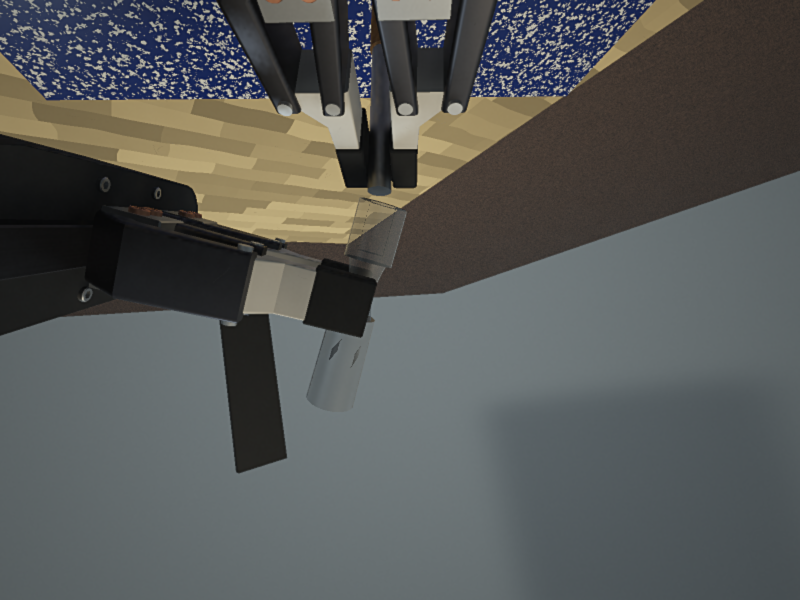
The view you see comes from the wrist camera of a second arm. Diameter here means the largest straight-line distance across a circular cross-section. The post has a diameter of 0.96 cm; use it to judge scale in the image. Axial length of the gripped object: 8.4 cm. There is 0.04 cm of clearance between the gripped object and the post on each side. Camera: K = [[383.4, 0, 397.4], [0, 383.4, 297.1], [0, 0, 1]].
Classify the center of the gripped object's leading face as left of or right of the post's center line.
Right

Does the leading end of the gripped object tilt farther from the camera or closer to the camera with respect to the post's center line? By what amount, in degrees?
17.1° closer

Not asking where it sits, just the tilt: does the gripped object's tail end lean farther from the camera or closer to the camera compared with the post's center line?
Farther

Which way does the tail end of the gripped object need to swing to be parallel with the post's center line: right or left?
Right

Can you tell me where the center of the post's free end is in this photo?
(379, 191)

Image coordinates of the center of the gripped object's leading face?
(383, 204)

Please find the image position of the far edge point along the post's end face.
(379, 196)

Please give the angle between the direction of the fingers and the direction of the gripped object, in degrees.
90.0

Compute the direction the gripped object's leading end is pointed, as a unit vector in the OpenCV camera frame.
[0.27, -0.95, -0.14]

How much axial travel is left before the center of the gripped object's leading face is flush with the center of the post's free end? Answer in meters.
0.0062 m

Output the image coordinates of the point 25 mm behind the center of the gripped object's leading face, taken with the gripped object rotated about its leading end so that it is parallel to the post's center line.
(381, 267)

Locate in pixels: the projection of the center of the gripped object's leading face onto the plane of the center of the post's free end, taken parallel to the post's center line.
(383, 189)

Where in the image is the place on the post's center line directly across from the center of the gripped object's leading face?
(378, 206)

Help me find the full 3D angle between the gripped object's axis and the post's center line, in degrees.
21.8
